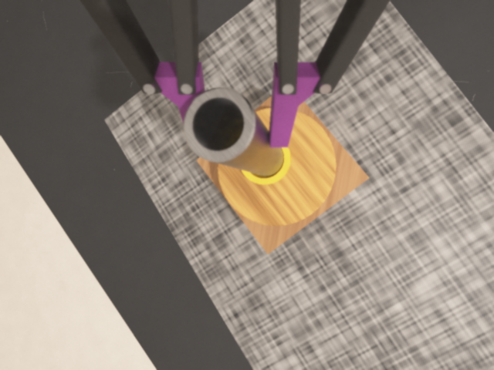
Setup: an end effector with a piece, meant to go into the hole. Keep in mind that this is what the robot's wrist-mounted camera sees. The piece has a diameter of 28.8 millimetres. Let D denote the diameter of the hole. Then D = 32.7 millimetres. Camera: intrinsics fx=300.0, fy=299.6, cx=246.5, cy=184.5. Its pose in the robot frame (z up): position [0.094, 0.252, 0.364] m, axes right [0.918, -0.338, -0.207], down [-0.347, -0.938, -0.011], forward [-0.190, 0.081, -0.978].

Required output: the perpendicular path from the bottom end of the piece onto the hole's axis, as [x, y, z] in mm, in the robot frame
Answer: [-1.8, 0.8, 0.0]
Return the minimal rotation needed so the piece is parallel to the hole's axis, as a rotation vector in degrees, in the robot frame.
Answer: [0, 0, 0]
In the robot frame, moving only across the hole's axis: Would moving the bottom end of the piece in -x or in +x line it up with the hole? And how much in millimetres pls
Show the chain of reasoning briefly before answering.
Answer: Move right ≈ -1.9 mm, along [0.94, -0.34, 0.00]
Move down in the image ≈ -0.1 mm, along [-0.34, -0.94, 0.00]
x: -1.9 × 0.94 + -0.1 × -0.34 = -1.8 mm
=> -x, 1.8 mm
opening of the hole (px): (264, 158)
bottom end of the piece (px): (265, 157)
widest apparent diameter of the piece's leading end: 36 px
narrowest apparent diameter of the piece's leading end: 35 px
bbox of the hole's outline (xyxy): [244, 138, 284, 178]
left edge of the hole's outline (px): (244, 158)
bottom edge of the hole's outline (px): (264, 178)
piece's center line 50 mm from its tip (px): (254, 149)
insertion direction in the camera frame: [0.21, 0.01, 0.98]
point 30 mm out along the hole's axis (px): (257, 154)
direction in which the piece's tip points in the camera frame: [0.20, 0.01, 0.98]
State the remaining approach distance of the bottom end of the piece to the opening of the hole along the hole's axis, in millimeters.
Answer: Unclear from nearly end-on: roughly 0 to 22 mm. A look from the side would settle it.
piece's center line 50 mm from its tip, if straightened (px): (253, 150)
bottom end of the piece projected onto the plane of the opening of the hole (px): (266, 158)
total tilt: 0 degrees
